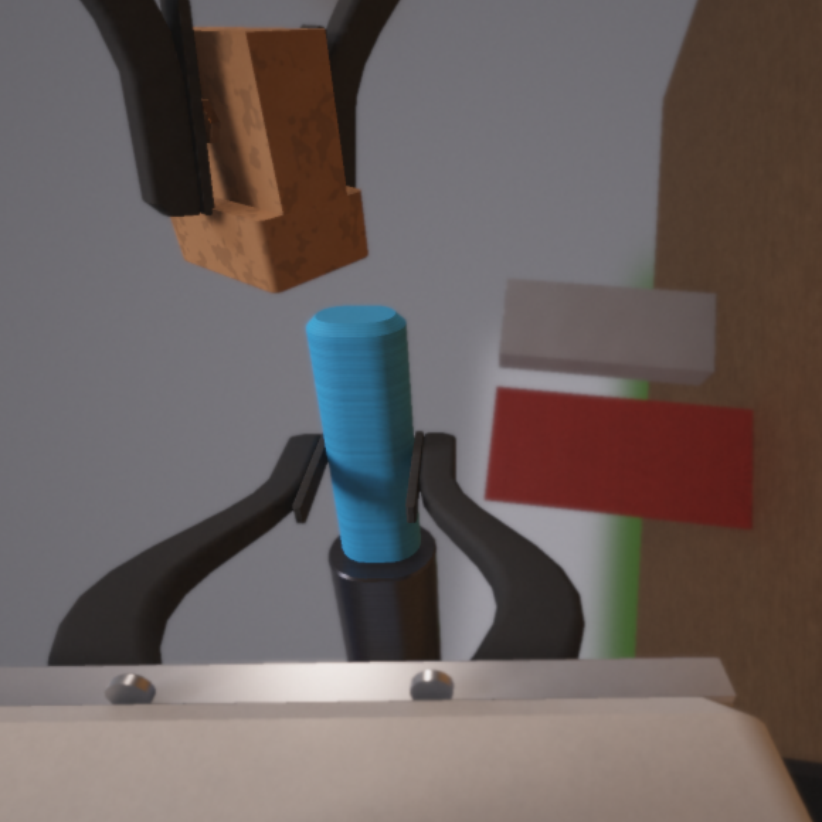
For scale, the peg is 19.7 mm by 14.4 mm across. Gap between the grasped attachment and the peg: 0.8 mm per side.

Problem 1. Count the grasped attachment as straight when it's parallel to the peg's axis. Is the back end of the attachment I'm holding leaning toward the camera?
Yes.

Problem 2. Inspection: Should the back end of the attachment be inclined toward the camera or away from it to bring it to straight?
The back end should be inclined 6° away from the camera.

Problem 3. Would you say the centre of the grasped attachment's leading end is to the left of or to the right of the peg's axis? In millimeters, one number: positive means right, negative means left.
-13

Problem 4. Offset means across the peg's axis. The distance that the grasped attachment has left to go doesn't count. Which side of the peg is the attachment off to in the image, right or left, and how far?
Left, 13 mm

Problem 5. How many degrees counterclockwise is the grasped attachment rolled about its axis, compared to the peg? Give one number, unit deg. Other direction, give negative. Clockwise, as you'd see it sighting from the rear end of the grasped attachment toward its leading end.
-37
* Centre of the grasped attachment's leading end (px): (277, 258)
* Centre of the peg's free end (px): (355, 313)
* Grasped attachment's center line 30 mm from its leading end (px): (233, 62)
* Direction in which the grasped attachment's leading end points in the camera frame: [0.01, 0.78, 0.62]
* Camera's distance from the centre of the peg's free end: 11.3 cm
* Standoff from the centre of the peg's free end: 11 mm
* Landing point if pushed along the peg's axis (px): (287, 314)
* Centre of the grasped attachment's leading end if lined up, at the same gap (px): (349, 257)
